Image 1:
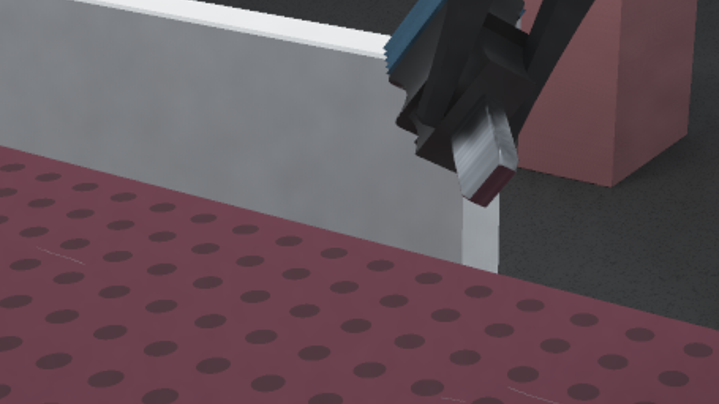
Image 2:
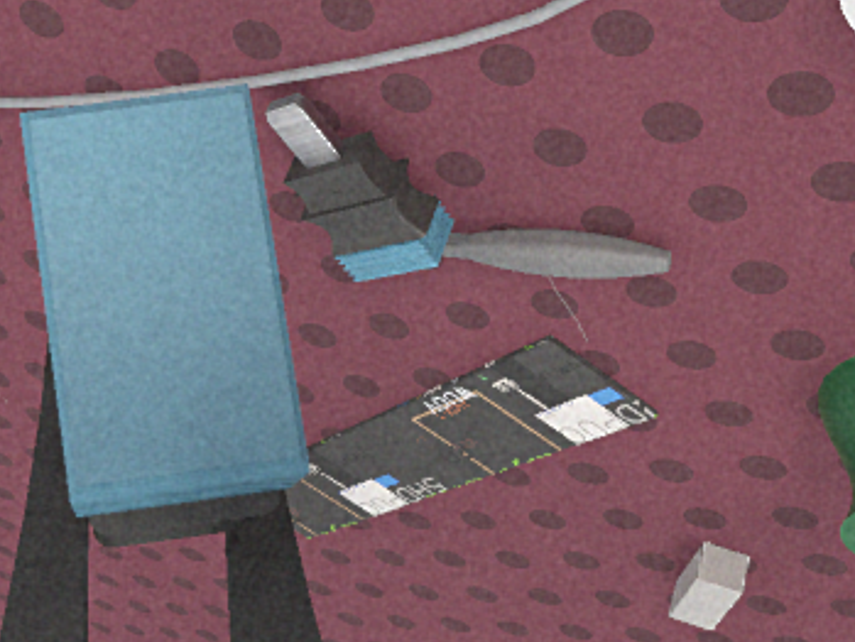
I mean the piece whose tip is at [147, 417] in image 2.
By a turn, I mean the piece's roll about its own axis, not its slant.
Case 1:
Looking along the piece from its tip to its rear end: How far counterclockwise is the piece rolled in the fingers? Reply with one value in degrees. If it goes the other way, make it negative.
-7
